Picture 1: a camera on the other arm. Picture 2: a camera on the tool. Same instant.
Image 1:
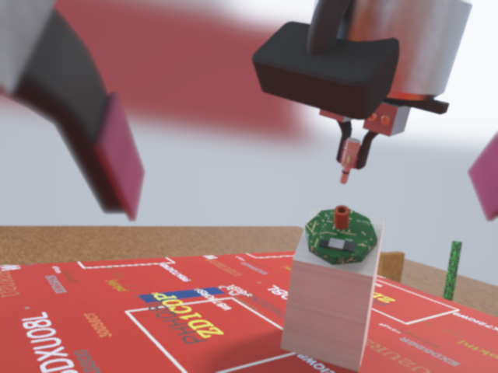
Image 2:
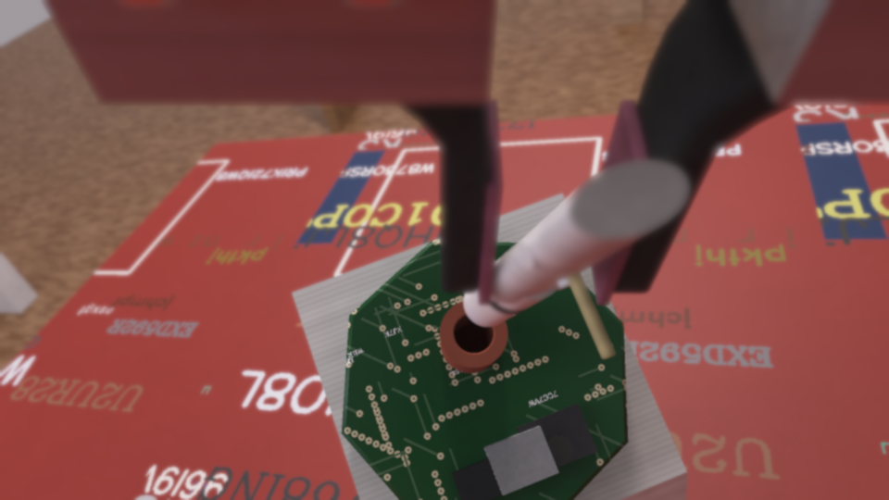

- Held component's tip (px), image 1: [343, 181]
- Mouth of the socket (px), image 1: [341, 210]
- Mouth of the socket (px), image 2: [473, 333]
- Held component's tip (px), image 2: [486, 303]
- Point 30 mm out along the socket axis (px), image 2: [486, 298]
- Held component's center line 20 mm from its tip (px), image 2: [547, 258]
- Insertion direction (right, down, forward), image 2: [0.00, 0.24, 0.97]
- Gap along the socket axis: 0.0255 m
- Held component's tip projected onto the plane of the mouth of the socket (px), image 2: [475, 331]
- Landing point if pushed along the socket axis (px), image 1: [342, 209]

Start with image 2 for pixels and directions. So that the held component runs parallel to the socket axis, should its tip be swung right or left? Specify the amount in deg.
Right, 10°

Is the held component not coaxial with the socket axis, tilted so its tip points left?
Yes

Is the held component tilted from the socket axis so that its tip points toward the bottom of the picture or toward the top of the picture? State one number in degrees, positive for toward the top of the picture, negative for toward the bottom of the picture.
-1

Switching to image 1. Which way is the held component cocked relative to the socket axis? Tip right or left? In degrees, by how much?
Left, 9°

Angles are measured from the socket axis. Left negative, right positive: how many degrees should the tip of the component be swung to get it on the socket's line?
9°
